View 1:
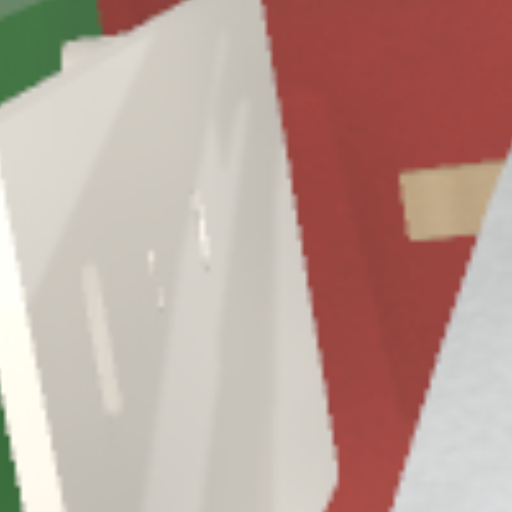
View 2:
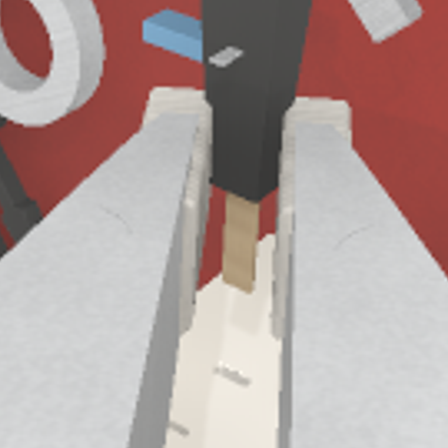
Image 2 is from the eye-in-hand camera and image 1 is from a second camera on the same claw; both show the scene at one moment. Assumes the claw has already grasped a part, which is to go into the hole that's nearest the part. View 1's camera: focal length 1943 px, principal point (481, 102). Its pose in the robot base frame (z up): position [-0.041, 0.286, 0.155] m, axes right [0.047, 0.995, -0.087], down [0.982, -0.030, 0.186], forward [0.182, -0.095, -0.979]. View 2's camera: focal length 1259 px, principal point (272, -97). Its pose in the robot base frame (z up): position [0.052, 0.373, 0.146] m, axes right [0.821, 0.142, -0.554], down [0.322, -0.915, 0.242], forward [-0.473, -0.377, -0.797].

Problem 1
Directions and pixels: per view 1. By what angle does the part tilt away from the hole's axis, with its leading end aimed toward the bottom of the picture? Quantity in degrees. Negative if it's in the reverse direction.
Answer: -0.1
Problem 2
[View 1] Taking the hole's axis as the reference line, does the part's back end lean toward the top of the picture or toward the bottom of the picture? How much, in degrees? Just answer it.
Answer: Down, 0.1 deg
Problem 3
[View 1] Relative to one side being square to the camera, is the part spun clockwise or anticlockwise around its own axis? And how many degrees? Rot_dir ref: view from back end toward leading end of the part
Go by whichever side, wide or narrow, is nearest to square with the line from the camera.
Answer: Can't tell exactly from this view: probably between 4.0 deg anticlockwise and 38.0 deg anticlockwise. A closer look or another angle would help.
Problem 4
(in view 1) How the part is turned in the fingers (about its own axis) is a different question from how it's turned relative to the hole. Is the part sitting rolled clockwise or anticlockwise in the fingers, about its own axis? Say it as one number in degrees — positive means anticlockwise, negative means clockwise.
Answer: -31.8
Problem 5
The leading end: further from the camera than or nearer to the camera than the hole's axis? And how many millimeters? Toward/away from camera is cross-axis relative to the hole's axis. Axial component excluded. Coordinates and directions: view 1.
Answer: Nearer, 0.2 mm
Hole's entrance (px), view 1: (201, 230)
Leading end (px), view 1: (405, 207)
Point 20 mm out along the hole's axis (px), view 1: (501, 195)
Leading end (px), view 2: (237, 285)
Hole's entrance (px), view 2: (232, 374)
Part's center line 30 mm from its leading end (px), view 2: (251, 69)
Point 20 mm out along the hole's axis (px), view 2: (241, 242)
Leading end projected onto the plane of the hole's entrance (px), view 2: (231, 375)
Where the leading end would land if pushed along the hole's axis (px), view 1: (200, 231)
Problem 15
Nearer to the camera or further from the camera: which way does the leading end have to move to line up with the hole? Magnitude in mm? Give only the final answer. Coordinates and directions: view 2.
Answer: Further, 0.2 mm
